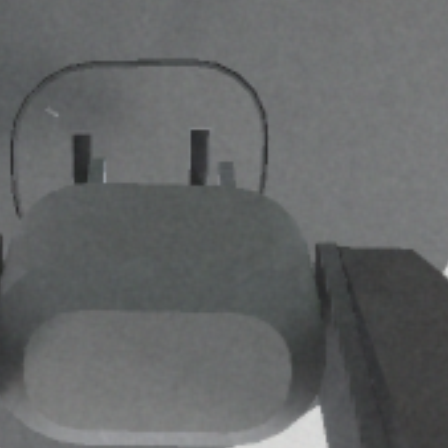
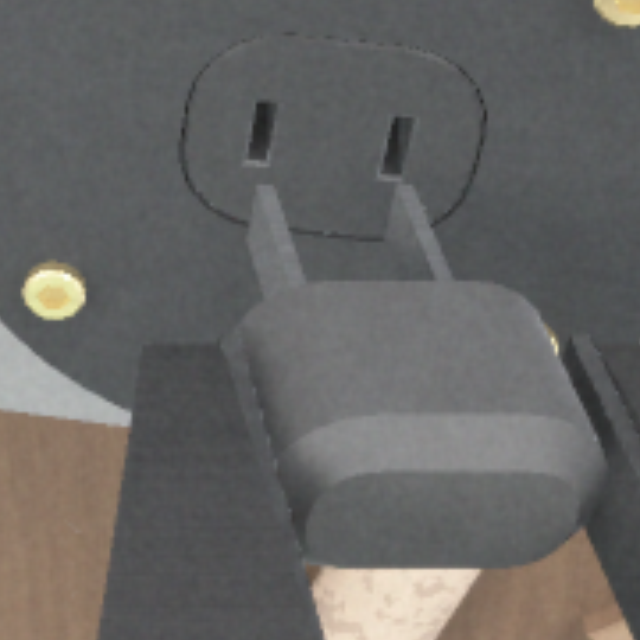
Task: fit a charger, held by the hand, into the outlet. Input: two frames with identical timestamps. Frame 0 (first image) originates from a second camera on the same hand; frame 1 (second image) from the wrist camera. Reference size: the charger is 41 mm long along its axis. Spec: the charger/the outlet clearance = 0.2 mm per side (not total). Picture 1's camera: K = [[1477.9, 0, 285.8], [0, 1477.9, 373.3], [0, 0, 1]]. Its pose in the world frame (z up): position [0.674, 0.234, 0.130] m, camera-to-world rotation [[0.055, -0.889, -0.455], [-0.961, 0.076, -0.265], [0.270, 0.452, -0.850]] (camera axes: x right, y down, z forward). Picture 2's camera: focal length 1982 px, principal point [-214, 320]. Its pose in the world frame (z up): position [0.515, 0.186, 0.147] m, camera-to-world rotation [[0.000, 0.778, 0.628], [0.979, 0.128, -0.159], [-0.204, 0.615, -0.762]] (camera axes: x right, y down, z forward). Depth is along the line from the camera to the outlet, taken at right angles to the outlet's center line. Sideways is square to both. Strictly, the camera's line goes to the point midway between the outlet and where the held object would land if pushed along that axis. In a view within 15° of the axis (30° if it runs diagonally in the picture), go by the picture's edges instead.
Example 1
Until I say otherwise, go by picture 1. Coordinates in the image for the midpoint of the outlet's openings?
[142, 163]
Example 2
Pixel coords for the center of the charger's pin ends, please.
[161, 188]
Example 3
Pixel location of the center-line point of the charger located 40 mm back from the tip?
[158, 369]
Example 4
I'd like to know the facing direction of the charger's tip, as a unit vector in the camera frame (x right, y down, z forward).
[-0.07, -0.46, 0.89]
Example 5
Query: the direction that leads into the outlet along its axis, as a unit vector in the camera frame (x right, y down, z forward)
[-0.27, -0.45, 0.85]
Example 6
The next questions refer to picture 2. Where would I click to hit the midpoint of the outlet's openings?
[329, 141]
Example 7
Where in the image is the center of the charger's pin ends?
[328, 210]
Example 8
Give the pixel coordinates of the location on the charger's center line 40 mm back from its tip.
[439, 516]
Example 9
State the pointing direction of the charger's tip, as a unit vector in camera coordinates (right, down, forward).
[0.00, -0.63, 0.78]
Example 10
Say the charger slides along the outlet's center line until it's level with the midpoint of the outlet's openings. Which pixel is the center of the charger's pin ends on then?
[327, 149]
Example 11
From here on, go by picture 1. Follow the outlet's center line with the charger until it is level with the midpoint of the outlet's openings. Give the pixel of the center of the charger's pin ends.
[142, 154]
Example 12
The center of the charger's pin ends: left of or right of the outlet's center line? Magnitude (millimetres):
Right, 0.5 mm
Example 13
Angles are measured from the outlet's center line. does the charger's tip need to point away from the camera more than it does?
no
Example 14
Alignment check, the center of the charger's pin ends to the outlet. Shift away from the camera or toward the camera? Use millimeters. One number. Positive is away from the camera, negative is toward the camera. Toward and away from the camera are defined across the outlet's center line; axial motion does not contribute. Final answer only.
0.8
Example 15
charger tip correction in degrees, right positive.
-10
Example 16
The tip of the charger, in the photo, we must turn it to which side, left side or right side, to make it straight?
left
